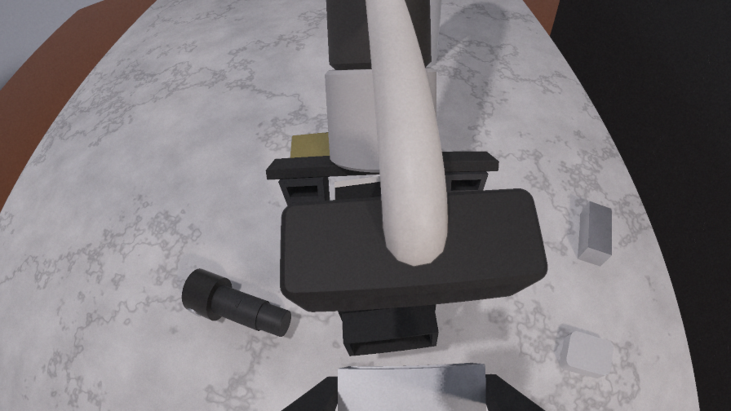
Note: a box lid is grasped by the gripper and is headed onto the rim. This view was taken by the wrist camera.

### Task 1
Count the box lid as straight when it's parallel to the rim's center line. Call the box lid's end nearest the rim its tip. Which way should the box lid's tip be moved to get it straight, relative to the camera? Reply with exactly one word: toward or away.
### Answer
away
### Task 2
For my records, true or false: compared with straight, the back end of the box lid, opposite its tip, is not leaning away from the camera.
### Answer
False
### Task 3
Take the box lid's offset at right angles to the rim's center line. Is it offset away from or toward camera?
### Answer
Toward
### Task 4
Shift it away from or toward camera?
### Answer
Away
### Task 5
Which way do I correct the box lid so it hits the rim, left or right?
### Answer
left
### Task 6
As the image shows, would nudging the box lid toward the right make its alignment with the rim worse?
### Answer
Yes
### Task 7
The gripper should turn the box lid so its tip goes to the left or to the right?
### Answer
So the tip goes to the left.
